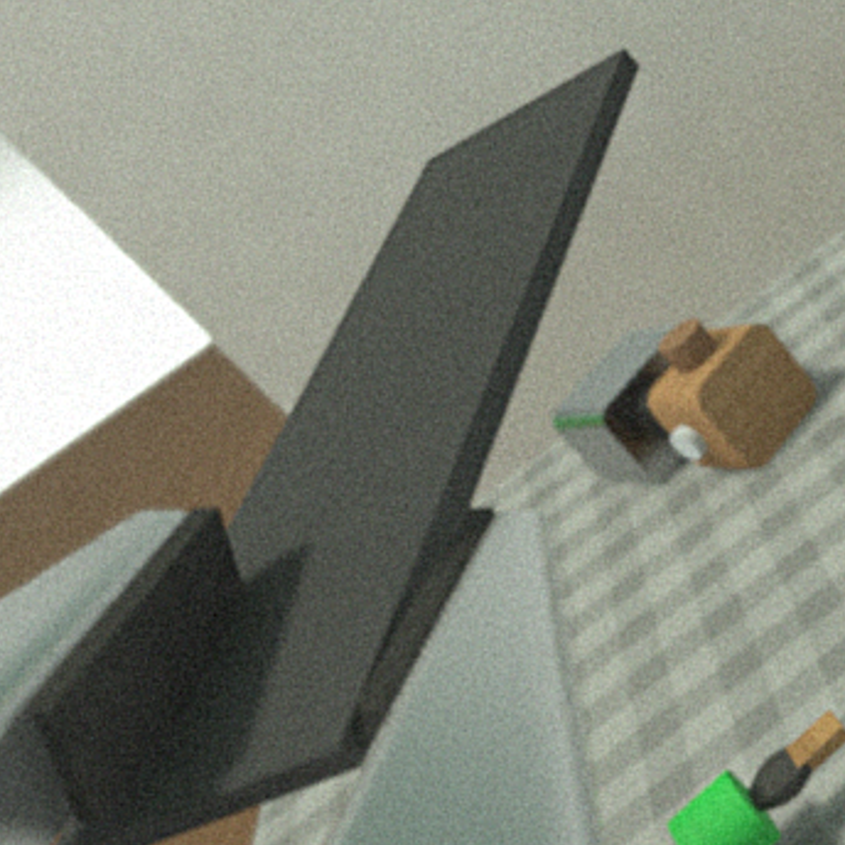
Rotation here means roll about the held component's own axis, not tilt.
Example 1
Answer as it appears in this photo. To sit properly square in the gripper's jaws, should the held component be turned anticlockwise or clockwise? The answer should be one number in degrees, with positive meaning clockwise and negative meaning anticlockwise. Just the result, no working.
30.9

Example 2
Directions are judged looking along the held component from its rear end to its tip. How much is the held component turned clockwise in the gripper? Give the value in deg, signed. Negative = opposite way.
-30.9

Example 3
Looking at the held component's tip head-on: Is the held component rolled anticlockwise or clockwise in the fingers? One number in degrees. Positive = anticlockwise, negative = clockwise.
-30.9

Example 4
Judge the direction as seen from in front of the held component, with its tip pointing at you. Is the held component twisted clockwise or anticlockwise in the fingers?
clockwise

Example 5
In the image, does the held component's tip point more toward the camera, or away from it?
away
